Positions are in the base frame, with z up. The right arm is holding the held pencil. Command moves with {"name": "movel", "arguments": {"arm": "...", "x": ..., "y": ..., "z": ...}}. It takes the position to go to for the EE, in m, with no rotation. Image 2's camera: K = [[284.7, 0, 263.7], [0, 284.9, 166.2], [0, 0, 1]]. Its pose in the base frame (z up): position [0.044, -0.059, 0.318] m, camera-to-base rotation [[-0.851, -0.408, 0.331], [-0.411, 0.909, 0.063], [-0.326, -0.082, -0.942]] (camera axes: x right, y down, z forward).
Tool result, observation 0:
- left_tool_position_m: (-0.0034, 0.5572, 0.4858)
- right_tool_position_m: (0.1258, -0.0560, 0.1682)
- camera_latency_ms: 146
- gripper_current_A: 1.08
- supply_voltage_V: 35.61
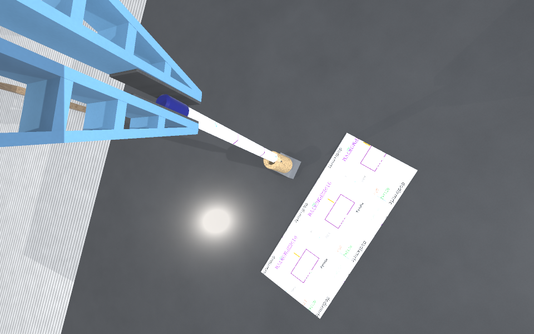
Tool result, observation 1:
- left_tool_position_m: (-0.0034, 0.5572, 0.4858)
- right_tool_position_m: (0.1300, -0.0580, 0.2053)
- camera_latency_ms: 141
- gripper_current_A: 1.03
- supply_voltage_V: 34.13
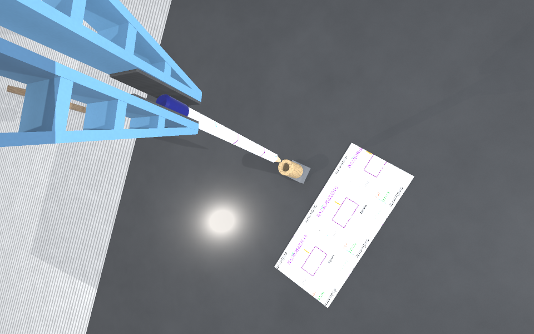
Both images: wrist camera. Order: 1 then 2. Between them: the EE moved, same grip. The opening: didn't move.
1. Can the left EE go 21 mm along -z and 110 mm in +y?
{"name": "movel", "arguments": {"arm": "left", "x": -0.0034, "y": 0.6672, "z": 0.4648}}
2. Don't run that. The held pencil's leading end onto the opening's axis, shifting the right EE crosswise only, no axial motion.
{"name": "movel", "arguments": {"arm": "right", "x": 0.1412, "y": -0.0536, "z": 0.2038}}
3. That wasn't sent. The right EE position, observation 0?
(0.1258, -0.0560, 0.1682)
